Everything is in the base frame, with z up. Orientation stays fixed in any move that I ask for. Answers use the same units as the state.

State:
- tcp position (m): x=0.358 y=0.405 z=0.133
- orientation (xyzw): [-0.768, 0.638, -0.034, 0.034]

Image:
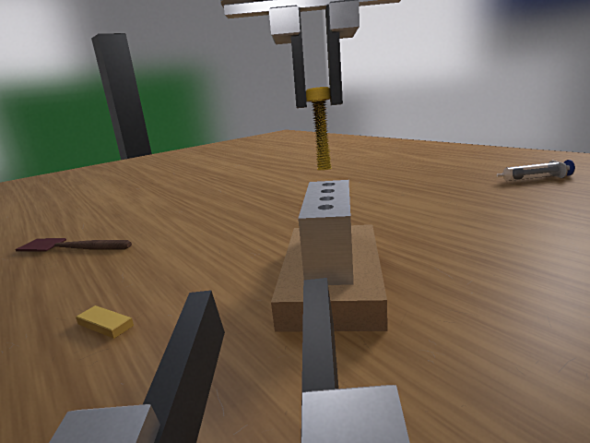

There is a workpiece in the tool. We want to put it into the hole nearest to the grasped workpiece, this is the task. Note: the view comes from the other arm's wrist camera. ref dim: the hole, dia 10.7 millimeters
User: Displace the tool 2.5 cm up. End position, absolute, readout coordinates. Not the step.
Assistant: x=0.358 y=0.405 z=0.158
